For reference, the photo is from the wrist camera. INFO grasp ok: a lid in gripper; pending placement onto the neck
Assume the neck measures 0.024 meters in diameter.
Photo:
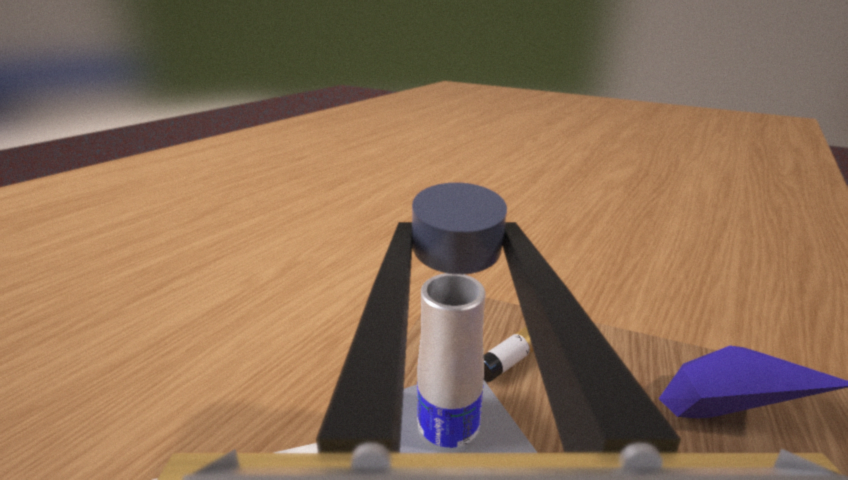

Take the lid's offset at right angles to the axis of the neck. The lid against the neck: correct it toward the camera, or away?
away

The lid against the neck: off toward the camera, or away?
toward the camera

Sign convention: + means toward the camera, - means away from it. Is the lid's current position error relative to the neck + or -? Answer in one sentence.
The error is +.

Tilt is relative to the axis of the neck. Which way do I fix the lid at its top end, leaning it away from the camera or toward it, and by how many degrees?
Away from the camera, 7°

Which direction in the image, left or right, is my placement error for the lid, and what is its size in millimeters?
Right, 0.8 mm

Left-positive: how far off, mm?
-0.8 mm

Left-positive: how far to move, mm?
0.8 mm
